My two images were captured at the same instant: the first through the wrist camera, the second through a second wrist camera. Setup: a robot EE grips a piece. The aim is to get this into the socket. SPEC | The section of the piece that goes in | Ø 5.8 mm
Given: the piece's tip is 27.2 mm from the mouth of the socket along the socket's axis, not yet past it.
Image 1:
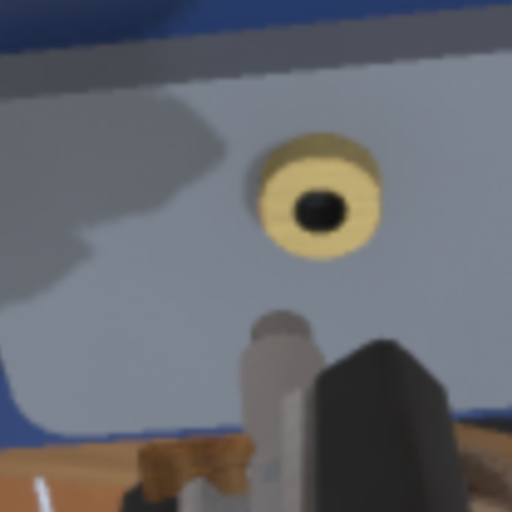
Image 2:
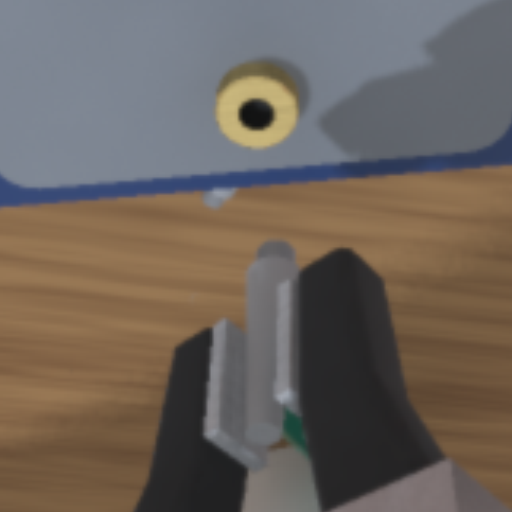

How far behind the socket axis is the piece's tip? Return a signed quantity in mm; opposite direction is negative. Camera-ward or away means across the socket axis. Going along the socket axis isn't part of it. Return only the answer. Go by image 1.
-5.8
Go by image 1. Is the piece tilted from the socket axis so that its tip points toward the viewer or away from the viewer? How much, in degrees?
Away, 1.3°
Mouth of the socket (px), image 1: (320, 211)
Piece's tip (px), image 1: (281, 333)
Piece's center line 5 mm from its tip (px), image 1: (282, 368)
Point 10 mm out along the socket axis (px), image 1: (320, 269)
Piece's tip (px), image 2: (276, 253)
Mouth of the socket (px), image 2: (256, 114)
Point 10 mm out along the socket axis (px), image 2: (254, 151)
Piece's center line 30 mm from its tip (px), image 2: (264, 416)
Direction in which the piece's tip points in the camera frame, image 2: [0.07, -0.73, 0.68]
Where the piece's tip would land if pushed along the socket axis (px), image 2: (279, 145)
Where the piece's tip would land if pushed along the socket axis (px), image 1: (286, 166)
